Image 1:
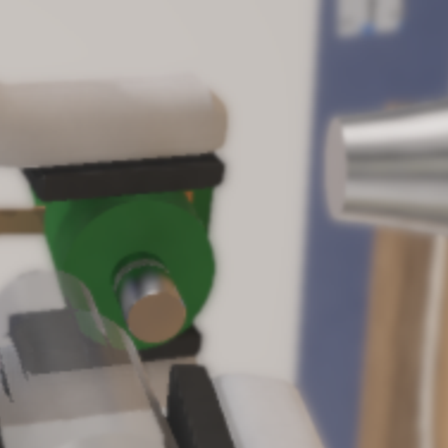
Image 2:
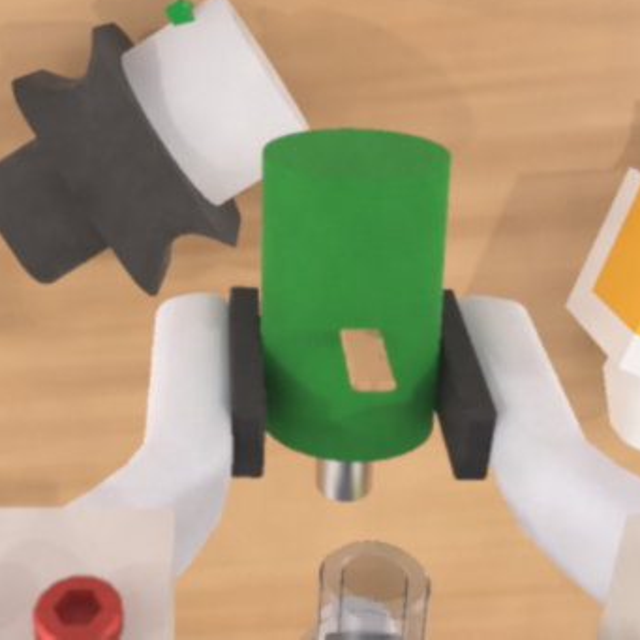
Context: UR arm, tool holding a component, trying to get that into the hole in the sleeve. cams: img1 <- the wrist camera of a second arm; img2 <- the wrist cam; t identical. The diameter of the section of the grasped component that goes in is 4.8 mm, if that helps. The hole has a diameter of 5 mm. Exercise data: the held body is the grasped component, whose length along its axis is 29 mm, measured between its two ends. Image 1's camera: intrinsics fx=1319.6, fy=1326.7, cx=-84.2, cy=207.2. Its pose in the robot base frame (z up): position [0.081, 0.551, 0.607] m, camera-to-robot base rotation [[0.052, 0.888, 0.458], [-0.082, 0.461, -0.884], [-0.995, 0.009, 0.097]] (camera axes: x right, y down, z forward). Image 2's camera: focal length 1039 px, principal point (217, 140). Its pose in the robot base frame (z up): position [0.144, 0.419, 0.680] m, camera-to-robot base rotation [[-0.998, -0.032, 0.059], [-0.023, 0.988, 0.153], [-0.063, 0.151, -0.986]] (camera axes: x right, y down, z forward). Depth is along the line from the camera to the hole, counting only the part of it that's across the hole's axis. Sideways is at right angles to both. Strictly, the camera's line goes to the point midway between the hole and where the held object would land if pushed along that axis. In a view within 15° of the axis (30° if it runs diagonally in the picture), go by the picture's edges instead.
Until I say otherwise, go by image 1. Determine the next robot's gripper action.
Move the component 8.3 mm left and 4.9 mm to the near side. Then guide it straight in.
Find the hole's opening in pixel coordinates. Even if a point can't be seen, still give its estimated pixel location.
(40, 313)
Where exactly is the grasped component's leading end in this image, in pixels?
(156, 317)
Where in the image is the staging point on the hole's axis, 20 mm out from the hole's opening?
(2, 198)
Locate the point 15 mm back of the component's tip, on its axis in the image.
(119, 231)
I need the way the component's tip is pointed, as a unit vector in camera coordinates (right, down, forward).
[0.06, 0.44, -0.90]
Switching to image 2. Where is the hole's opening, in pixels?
(374, 575)
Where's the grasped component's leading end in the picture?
(343, 485)
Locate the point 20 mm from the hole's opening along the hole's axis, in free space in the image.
(392, 340)
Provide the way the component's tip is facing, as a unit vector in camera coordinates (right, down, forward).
[0.00, 0.96, 0.29]
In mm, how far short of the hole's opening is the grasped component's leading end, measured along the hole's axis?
0.9 mm
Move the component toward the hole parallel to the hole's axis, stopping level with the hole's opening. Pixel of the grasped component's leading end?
(343, 494)
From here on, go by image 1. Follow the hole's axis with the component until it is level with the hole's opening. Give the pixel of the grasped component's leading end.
(159, 323)
